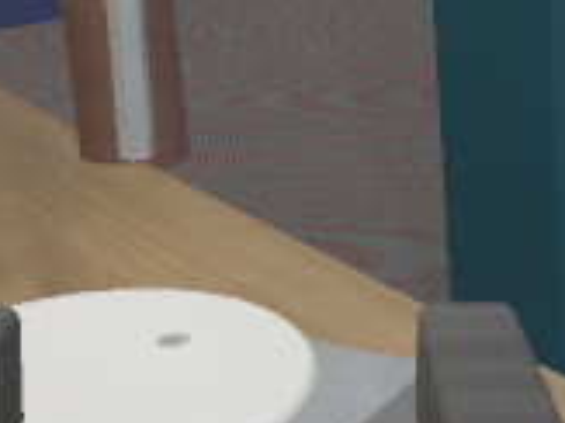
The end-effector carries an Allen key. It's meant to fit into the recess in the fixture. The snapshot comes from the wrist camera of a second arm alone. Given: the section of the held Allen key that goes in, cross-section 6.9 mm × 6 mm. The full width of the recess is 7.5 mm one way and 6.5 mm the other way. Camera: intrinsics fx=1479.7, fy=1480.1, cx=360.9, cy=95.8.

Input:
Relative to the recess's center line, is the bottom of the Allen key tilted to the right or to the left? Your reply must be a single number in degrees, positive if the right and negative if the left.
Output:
-1.6

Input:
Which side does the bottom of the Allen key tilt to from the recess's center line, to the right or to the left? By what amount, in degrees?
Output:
left, 1.6°

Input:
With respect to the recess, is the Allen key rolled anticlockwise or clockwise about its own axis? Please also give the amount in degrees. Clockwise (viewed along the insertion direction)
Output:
Can't tell exactly from this view: somewhere between 16.0° clockwise and 28.0° anticlockwise. I'd look again from closer, or from another side.

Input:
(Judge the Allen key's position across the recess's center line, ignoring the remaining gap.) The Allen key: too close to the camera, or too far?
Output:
Too close

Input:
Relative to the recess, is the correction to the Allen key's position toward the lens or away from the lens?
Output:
Away from the lens
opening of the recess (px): (173, 340)
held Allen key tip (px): (137, 156)
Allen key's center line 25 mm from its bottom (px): (126, 27)
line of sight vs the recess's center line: 66.7°
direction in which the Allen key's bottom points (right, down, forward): [0.05, 0.98, 0.21]
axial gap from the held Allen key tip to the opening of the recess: 41 mm
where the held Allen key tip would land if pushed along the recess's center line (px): (160, 355)
